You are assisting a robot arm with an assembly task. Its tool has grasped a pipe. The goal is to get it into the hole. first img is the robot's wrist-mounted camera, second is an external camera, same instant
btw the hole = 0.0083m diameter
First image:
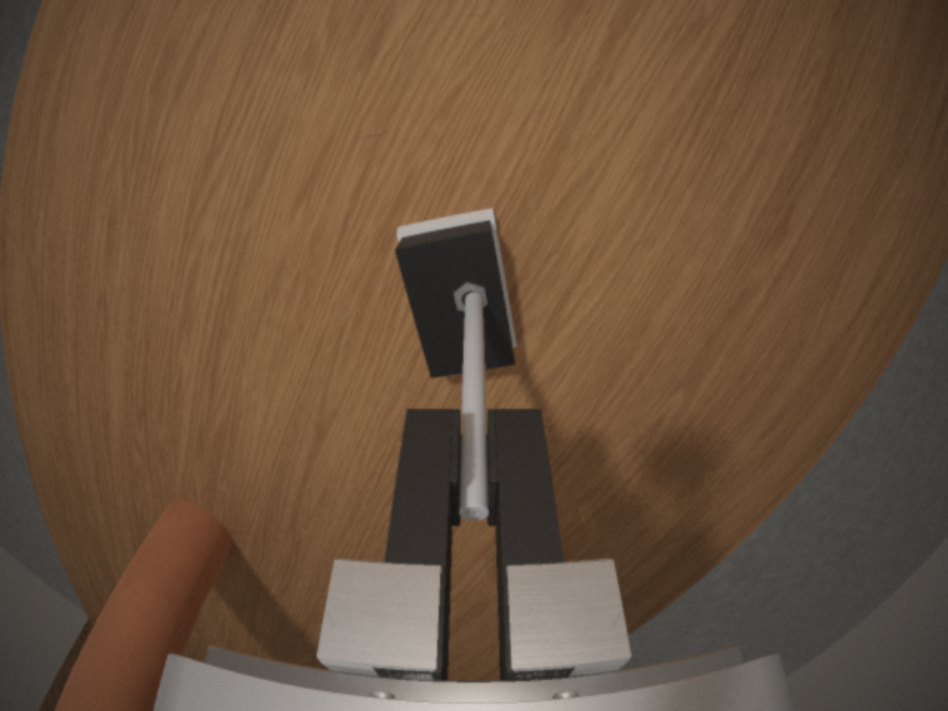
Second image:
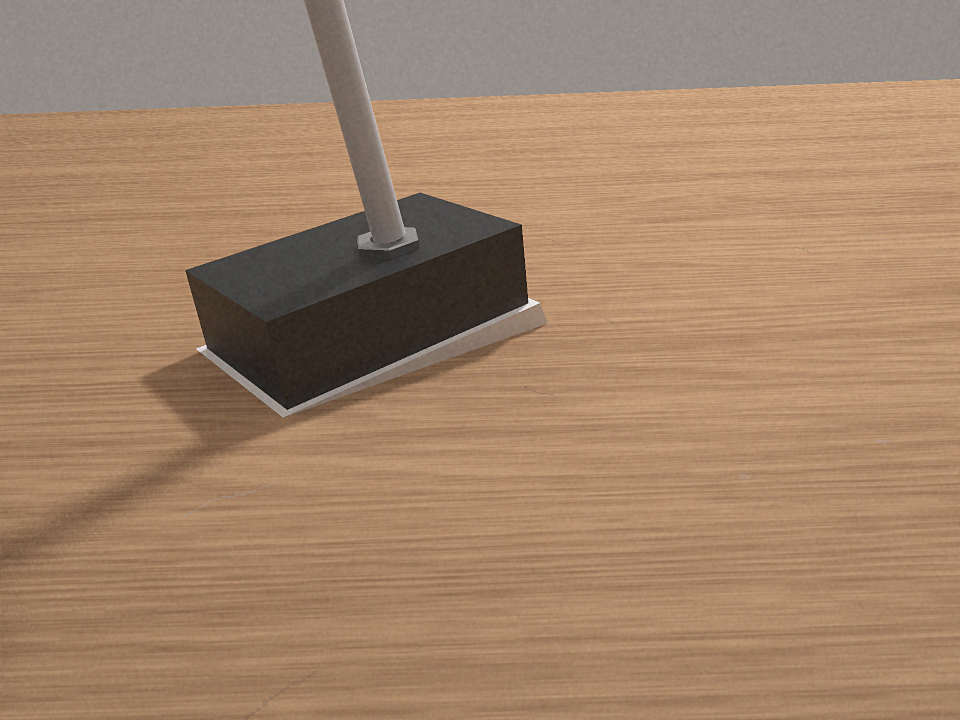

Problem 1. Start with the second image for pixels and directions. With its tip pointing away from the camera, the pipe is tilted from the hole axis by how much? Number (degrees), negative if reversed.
2
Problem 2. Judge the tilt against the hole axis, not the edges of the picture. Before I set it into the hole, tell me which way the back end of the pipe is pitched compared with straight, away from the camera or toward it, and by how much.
Toward the camera by 2°
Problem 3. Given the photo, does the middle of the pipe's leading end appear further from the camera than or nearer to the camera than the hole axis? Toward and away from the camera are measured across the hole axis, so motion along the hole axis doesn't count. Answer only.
Nearer
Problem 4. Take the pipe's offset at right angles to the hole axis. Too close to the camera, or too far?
Too close.
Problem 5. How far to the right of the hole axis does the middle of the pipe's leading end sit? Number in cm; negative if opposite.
0.05
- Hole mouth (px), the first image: [470, 299]
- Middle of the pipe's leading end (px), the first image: [473, 299]
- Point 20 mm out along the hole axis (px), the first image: [470, 318]
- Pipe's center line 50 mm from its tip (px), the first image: [473, 369]
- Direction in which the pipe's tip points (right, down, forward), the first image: [0.00, -0.60, 0.80]
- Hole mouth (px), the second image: [387, 236]
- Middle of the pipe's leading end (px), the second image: [389, 236]
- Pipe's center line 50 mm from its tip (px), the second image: [329, 19]
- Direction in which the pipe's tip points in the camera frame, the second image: [0.20, 0.84, 0.51]
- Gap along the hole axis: 0.06 cm
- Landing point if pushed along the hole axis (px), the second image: [389, 238]
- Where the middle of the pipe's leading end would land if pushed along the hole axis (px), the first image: [473, 299]
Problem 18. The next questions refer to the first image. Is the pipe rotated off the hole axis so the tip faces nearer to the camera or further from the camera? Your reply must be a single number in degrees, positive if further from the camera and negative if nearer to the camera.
-6
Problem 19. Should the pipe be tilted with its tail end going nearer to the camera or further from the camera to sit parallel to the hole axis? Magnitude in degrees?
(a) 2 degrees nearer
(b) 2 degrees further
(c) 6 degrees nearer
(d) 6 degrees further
c
